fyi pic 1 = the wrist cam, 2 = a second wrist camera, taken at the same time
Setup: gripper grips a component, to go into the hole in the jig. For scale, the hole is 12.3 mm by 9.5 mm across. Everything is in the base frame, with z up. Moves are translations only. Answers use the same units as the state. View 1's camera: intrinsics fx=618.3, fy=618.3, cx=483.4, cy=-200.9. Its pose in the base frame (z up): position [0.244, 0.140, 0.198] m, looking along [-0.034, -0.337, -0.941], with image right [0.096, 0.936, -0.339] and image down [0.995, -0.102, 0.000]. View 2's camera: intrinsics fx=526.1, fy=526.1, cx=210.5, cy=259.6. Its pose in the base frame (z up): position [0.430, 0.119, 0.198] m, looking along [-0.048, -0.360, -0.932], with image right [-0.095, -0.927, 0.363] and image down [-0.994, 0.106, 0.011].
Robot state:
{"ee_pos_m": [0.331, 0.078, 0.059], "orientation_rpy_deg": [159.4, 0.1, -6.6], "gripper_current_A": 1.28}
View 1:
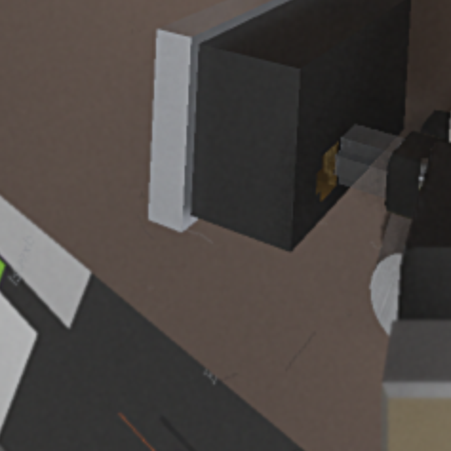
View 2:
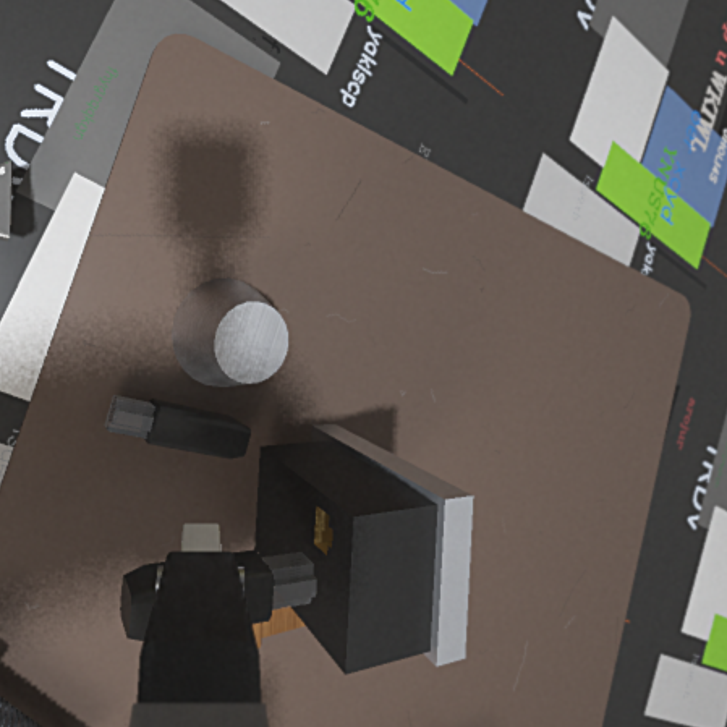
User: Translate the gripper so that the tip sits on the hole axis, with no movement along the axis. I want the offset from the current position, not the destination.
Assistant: [0.010, -0.002, -0.006]
